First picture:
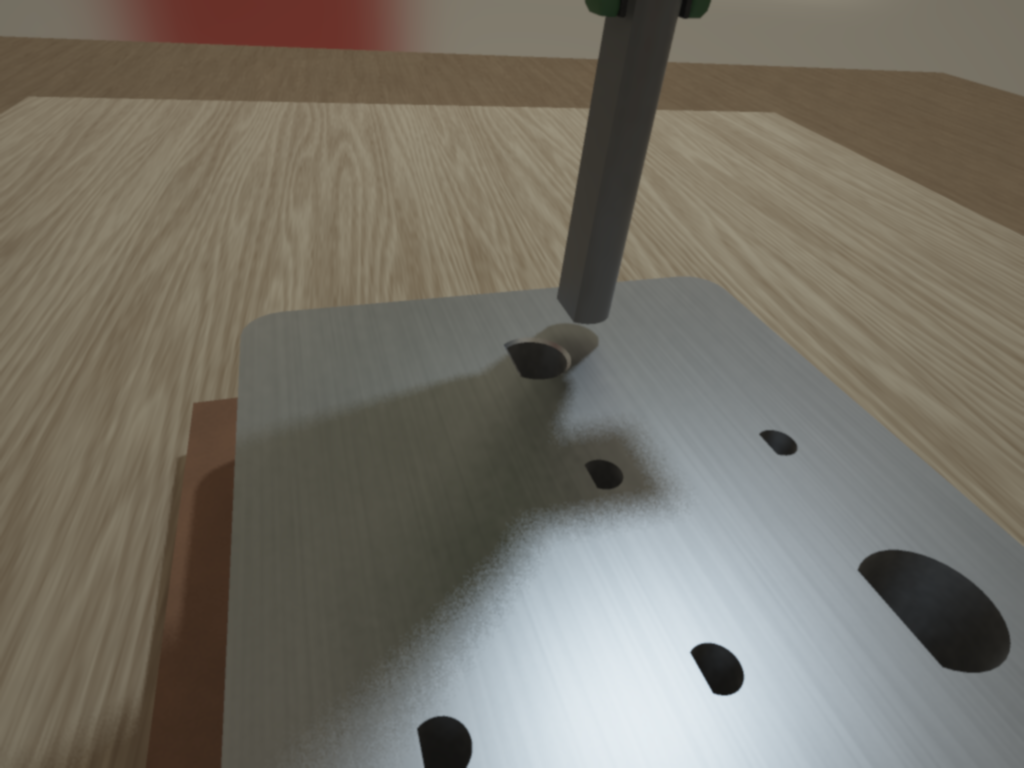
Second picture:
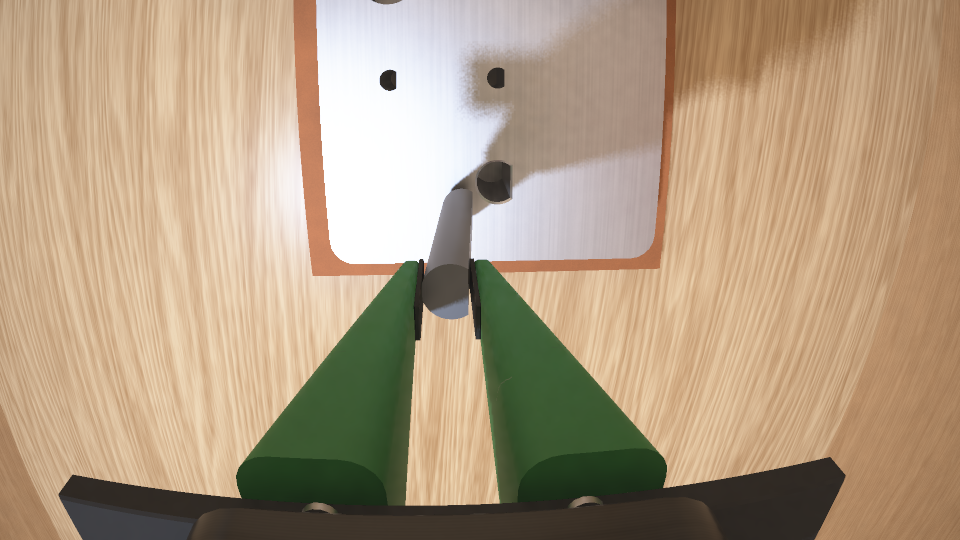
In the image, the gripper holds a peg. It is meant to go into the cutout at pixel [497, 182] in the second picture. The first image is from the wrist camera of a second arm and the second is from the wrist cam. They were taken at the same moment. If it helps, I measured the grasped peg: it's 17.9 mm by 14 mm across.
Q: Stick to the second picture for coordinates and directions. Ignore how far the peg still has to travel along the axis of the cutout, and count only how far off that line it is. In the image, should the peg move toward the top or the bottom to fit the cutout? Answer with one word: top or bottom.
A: top

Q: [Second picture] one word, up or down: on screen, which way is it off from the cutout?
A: down

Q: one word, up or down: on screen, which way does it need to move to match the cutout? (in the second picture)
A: up

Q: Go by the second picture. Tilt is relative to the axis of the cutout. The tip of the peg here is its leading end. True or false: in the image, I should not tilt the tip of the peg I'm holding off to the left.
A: False

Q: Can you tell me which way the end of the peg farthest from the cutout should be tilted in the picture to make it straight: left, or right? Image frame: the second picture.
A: Right

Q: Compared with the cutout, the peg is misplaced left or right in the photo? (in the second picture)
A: Left

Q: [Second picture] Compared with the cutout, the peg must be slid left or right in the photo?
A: Right
